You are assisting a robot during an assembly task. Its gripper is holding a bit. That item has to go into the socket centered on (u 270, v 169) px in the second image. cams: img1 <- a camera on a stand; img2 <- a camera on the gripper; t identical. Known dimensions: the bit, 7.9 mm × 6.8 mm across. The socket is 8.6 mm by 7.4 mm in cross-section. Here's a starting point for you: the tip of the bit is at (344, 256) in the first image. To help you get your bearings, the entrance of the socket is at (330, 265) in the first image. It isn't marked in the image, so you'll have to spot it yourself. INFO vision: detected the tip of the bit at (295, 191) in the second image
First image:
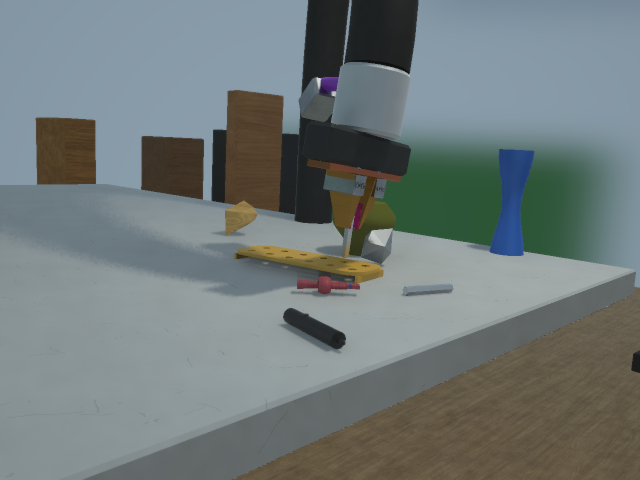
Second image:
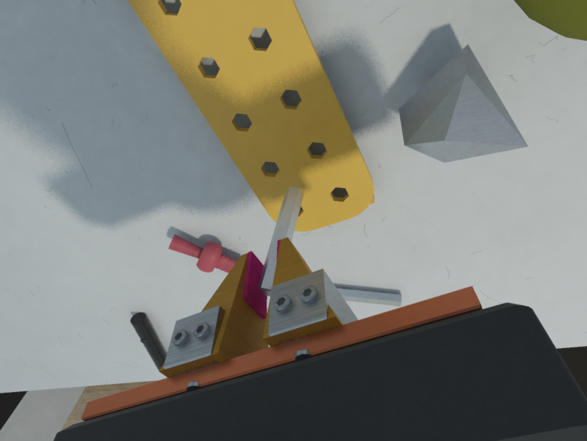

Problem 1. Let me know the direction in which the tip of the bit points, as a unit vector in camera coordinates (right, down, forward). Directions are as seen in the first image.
[-0.10, 0.86, 0.50]

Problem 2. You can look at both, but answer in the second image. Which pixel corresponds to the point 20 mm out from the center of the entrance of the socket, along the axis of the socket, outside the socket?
(261, 195)

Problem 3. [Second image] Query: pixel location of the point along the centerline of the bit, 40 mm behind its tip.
(271, 277)

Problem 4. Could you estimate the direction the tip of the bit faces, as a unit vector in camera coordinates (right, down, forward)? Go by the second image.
[0.23, -0.83, 0.50]

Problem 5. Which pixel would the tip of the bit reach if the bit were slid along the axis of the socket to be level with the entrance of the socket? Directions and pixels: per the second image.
(297, 180)

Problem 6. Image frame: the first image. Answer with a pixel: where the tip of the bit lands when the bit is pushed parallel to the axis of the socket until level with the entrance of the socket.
(344, 265)

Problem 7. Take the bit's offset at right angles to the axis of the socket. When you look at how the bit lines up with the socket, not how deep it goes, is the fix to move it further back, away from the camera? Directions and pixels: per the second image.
No

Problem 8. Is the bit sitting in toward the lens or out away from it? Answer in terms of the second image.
out

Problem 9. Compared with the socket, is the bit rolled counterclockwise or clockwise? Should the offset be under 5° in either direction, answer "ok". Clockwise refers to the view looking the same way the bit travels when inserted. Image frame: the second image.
ok

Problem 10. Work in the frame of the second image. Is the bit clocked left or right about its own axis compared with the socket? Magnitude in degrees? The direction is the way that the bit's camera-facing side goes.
Left, 1°

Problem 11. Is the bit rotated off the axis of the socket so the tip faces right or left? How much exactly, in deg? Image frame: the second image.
Right, 2°

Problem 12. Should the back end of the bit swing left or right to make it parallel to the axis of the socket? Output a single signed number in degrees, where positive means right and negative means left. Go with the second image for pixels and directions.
+2

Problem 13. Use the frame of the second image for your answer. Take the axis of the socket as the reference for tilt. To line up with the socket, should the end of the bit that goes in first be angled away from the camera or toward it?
away

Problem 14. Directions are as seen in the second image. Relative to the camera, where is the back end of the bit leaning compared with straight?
Away from the camera

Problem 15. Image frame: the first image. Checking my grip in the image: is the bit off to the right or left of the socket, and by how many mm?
Right, 13 mm

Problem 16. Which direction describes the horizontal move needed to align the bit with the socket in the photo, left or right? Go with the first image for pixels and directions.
Left

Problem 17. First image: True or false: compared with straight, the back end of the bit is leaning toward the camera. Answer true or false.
true

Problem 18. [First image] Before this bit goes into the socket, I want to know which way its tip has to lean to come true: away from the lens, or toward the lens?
Toward the lens

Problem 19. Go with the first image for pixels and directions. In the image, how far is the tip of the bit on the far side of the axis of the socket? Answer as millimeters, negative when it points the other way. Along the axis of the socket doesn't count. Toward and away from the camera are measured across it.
+2

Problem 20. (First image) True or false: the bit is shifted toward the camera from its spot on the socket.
False
